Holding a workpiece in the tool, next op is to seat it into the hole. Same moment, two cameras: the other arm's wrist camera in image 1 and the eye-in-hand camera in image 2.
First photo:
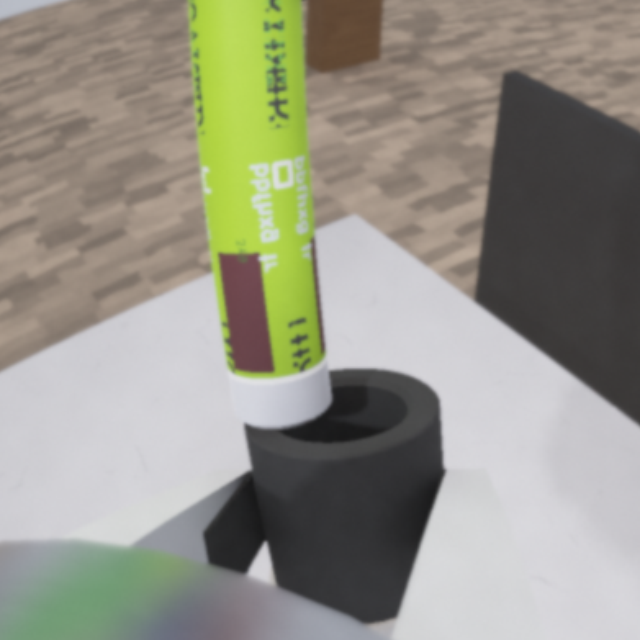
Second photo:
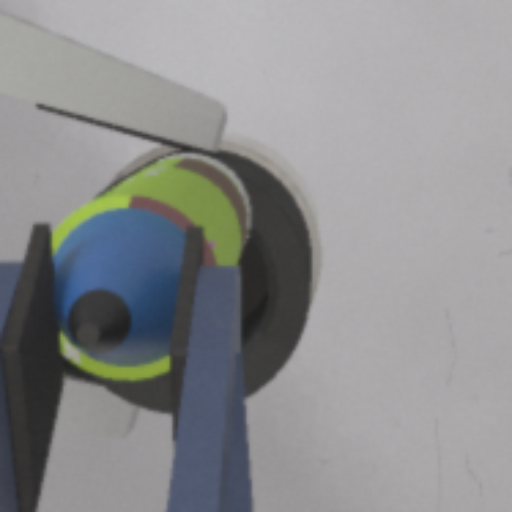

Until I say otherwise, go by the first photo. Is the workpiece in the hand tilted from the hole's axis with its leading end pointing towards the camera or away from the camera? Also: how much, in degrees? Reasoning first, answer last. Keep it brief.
If it were straight, the workpiece would be seen about 65° from end-on
It's seen about 65° from end-on
Its tail end leans 65 - 65 = 0°
Final answer: 0 degrees
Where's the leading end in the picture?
(283, 408)
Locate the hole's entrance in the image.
(341, 407)
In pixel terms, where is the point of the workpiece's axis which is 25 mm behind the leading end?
(265, 271)
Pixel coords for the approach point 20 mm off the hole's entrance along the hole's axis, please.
(330, 300)
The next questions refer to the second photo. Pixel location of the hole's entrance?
(183, 288)
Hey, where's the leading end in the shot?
(188, 216)
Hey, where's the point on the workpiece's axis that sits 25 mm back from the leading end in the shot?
(171, 235)
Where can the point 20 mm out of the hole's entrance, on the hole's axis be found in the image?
(170, 311)
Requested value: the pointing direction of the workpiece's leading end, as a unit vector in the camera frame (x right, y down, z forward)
[-0.01, -0.02, 1.00]
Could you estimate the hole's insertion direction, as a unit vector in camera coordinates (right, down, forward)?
[-0.01, -0.02, 1.00]
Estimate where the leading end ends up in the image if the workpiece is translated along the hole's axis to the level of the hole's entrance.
(188, 215)
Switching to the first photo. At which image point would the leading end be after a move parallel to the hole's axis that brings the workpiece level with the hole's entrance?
(284, 413)
